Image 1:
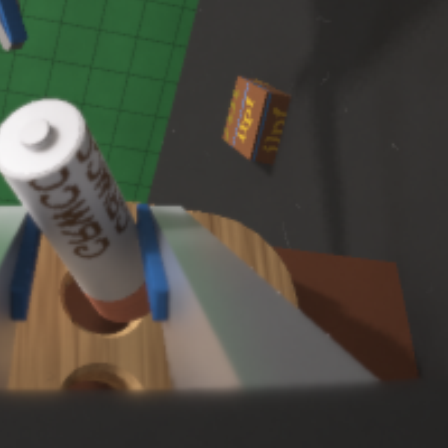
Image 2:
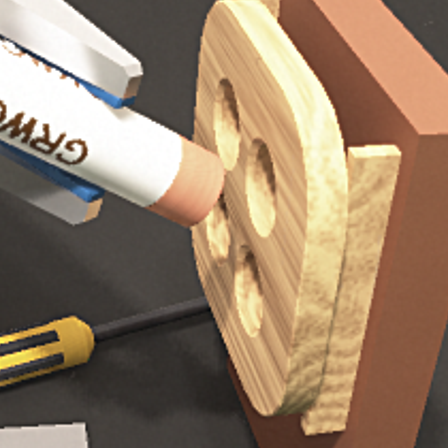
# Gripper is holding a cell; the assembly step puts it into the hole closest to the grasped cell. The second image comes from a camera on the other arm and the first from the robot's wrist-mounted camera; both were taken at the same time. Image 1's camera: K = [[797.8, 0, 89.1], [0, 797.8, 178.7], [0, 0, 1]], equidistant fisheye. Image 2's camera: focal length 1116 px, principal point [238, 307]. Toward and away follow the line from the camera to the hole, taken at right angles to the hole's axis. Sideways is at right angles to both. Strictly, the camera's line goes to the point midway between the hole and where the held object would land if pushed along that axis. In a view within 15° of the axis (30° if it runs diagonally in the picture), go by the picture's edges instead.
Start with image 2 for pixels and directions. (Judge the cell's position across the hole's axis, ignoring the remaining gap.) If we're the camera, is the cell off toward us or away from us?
away from us
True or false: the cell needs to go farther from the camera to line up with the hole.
False
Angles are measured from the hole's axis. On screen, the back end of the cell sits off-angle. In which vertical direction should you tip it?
Down
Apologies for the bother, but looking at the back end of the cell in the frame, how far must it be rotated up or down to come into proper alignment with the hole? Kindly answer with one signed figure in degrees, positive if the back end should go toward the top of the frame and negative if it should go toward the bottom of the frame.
-26.4°
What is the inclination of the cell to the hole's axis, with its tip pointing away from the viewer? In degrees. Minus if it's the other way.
19.0
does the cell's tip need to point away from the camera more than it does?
no
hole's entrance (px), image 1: [103, 296]
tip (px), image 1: [127, 289]
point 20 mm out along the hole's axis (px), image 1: [132, 250]
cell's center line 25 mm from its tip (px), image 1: [89, 224]
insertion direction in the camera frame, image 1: [-0.26, 0.55, 0.79]
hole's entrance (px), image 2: [260, 187]
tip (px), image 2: [201, 191]
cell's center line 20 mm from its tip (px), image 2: [111, 146]
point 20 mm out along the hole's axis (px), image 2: [153, 195]
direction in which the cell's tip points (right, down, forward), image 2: [0.76, 0.33, 0.55]
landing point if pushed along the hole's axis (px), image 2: [254, 187]
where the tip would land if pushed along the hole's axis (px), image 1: [112, 311]
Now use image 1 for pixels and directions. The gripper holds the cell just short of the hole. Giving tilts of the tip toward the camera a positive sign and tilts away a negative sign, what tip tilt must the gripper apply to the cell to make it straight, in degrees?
+17.4°
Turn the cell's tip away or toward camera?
toward
